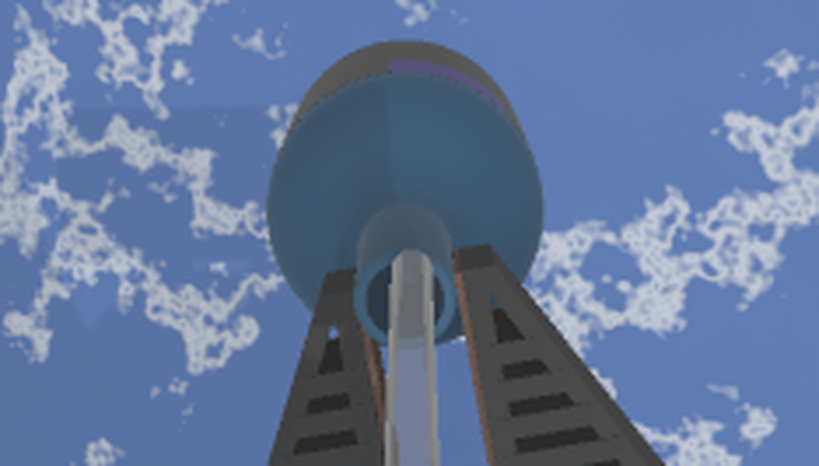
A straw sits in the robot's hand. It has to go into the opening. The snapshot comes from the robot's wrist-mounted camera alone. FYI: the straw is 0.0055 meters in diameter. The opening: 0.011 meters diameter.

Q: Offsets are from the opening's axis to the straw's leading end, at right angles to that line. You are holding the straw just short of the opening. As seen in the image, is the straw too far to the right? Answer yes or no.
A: Yes

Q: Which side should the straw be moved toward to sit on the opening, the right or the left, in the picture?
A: left

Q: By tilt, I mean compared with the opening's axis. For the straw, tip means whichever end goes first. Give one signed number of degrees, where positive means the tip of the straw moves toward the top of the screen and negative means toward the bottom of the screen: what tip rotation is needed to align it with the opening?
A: -4

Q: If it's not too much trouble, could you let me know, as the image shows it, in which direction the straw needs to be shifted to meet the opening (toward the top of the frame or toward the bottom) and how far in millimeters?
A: Toward the bottom of the frame, 4.6 mm
